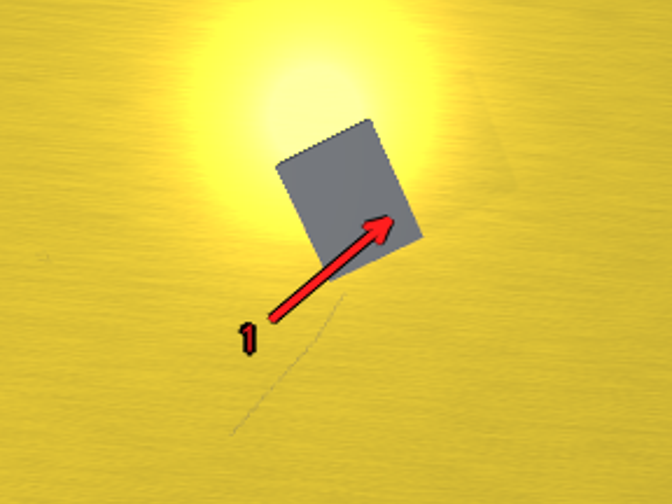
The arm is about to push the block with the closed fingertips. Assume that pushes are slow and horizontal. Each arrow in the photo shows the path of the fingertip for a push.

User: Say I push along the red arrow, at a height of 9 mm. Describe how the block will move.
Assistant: It slides, and turns counterclockwise by about 50° (seen from above).
